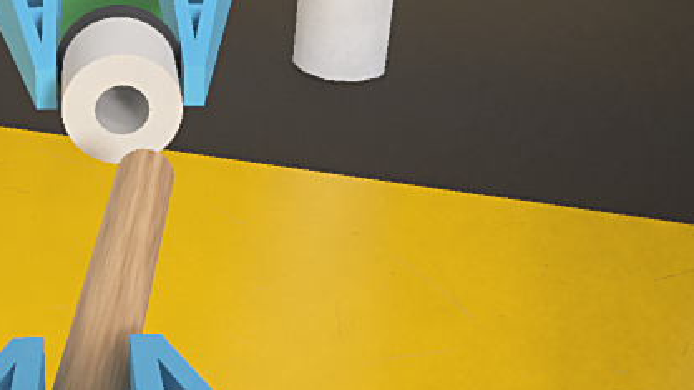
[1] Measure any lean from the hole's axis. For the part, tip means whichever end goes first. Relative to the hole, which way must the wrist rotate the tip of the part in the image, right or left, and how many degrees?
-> Left, 9 degrees
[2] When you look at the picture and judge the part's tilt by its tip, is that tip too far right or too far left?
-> The tip is too far right.
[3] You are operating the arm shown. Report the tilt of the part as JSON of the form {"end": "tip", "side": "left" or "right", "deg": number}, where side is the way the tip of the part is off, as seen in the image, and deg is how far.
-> {"end": "tip", "side": "right", "deg": 9}
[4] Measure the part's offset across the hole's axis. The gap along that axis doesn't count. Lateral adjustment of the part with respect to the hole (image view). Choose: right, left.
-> Left
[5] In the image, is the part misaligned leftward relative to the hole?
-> No
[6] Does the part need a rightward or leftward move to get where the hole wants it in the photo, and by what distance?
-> Leftward, 3 mm
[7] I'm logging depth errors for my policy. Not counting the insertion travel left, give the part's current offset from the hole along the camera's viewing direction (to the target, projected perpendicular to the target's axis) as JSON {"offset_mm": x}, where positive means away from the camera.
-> {"offset_mm": -1}
